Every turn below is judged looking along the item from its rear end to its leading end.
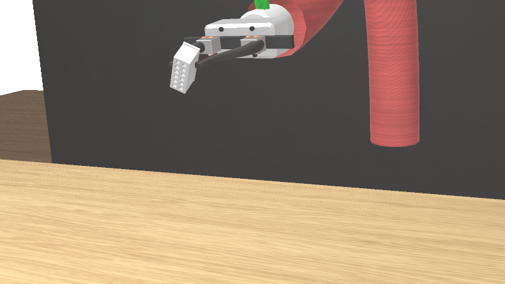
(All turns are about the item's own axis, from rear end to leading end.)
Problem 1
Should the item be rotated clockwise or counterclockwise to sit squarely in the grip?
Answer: Clockwise
